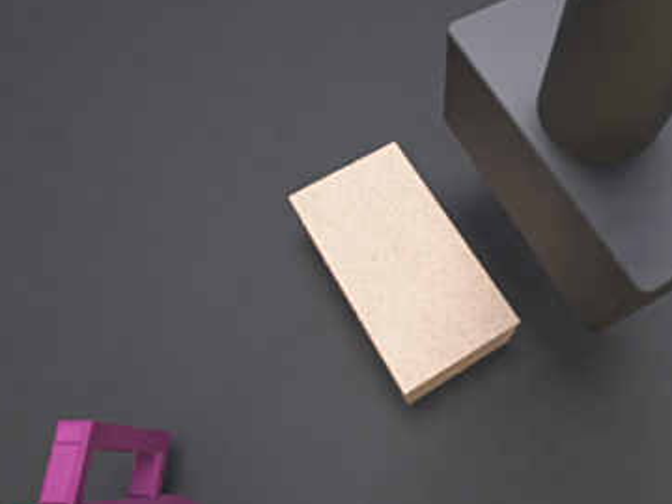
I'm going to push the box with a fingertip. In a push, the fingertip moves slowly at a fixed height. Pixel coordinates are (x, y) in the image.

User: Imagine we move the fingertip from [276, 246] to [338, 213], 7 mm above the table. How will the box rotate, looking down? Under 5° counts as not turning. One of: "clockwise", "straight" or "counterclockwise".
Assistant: clockwise
